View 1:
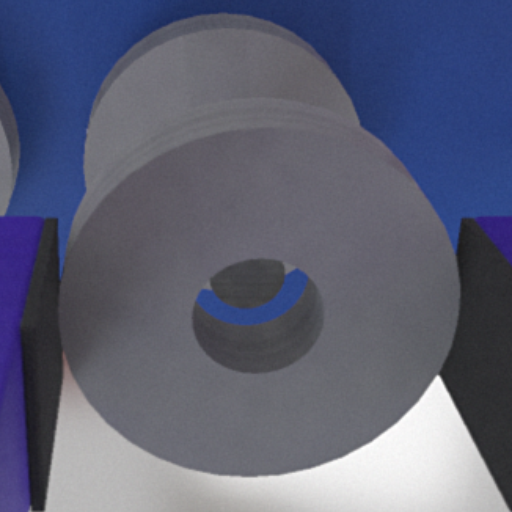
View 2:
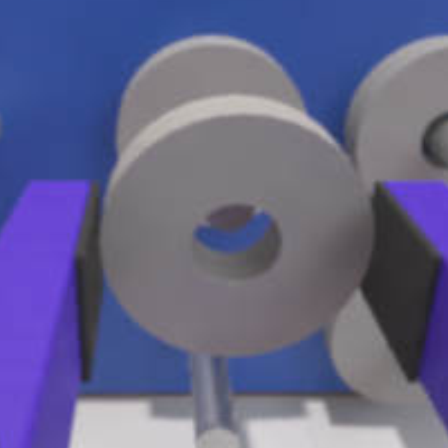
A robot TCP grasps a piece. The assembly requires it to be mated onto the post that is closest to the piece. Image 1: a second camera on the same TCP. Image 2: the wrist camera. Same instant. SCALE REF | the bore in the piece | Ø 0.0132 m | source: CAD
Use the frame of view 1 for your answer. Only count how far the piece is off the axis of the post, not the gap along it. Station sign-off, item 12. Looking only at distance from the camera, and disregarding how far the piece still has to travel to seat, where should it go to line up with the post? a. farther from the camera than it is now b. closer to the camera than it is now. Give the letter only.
a

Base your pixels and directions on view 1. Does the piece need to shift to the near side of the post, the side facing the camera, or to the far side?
far

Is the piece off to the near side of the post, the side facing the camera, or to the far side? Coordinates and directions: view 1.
near
